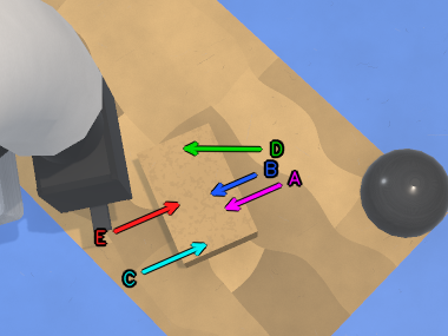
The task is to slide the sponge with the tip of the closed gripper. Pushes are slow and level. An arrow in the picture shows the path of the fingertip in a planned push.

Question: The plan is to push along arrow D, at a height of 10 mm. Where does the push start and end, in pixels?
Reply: From [259, 149] to [186, 148]

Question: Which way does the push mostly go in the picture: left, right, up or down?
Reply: left

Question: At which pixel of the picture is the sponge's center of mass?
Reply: [197, 195]

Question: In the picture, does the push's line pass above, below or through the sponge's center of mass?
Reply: Above it

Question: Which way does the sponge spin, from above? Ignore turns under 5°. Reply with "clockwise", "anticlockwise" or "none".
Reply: anticlockwise
